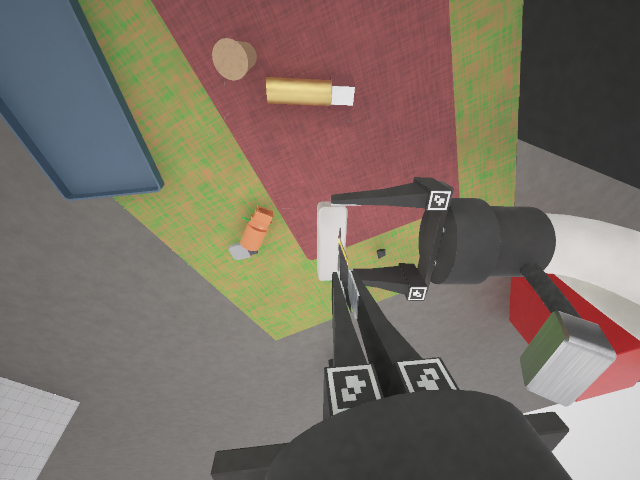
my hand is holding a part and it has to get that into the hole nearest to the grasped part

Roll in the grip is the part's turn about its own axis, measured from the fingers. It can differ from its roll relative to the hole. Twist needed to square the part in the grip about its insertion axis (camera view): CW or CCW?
CW
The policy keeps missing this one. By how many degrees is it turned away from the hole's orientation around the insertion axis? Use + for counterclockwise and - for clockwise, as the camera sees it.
20°
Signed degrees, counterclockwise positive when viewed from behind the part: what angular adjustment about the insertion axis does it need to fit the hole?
-20
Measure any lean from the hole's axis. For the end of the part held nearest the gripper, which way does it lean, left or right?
left
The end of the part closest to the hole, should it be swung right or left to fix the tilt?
It should be swung left.
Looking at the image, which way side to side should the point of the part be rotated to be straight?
Left
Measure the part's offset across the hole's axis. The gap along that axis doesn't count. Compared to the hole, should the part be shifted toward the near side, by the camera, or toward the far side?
Toward the far side, 8.7 mm.
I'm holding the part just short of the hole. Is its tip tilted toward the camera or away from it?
Toward the camera.
